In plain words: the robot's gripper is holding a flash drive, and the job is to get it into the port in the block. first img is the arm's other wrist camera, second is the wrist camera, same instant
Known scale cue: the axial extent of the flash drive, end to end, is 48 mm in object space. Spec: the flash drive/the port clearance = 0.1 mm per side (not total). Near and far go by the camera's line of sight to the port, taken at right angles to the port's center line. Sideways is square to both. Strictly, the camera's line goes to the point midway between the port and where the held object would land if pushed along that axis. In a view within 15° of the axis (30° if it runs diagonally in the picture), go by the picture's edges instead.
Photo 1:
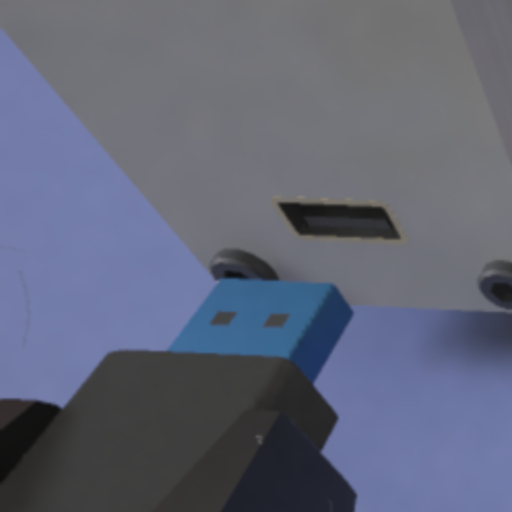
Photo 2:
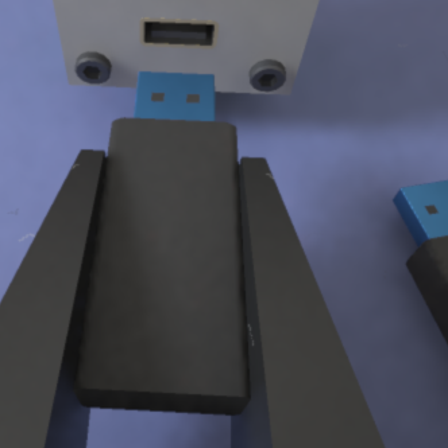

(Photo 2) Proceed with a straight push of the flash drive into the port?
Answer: Yes. It's lined up and straight, so push it straight in.
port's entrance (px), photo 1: (340, 221)
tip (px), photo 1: (289, 295)
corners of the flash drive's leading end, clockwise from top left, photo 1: (219, 276), (335, 281), (356, 312), (245, 307)
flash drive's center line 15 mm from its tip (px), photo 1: (214, 408)
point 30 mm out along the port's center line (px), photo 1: (199, 433)
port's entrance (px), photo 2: (178, 33)
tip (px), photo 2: (176, 82)
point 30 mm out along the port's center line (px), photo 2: (172, 172)
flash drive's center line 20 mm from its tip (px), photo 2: (171, 184)
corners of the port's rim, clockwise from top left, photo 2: (143, 20), (215, 24), (212, 45), (143, 42)
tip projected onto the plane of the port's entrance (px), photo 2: (178, 33)
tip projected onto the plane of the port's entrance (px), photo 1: (339, 220)

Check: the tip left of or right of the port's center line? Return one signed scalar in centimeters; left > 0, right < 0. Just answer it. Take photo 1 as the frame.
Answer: 0.0
